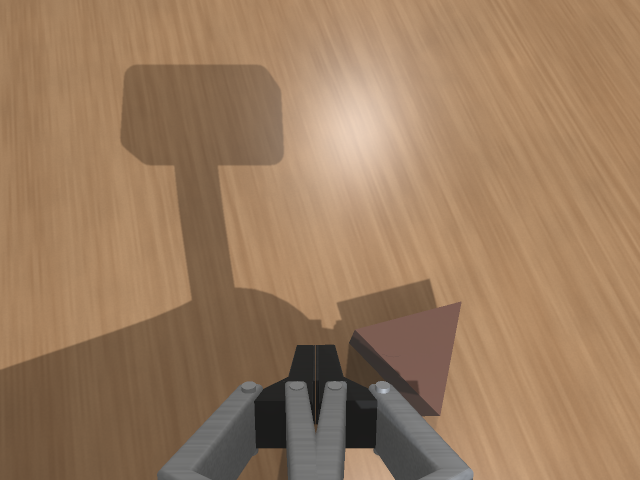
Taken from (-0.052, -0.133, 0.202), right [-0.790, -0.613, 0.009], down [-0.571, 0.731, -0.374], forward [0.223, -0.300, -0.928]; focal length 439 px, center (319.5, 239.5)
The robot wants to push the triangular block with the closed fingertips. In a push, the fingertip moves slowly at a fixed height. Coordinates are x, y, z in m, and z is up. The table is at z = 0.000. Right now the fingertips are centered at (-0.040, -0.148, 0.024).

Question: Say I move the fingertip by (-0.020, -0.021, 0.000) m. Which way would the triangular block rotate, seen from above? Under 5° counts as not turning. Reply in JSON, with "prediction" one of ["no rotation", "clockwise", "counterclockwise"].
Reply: {"prediction": "clockwise"}
